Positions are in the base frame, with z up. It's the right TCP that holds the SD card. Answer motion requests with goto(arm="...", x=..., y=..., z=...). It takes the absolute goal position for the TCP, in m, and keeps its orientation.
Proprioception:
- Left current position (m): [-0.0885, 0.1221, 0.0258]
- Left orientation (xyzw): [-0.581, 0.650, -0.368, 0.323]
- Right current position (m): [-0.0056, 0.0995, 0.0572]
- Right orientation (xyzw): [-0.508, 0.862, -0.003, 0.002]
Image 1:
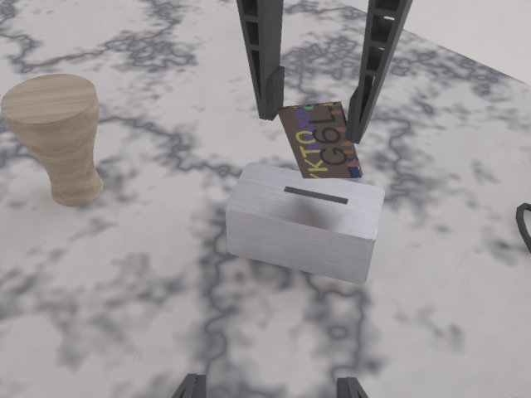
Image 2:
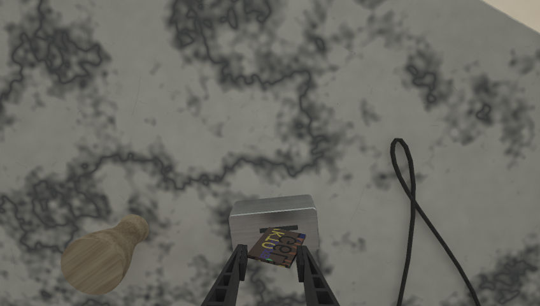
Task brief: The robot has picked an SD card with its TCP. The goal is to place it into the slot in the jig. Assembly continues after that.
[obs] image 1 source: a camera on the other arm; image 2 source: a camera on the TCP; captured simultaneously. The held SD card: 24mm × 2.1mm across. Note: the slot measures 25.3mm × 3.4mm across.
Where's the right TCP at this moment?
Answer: [-0.0056, 0.0995, 0.0572]
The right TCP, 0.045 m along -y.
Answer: goto(arm="right", x=-0.0056, y=0.0545, z=0.0572)
